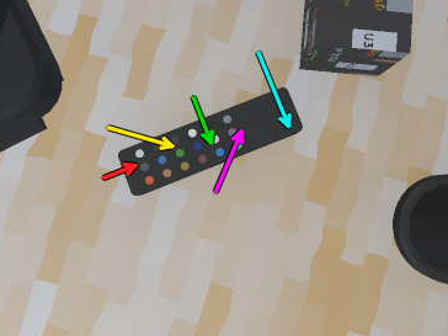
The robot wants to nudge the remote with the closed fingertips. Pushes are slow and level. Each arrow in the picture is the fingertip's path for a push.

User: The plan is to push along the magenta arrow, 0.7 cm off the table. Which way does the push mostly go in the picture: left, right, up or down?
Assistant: up

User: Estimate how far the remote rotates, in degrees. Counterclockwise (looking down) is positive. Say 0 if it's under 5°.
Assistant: 16
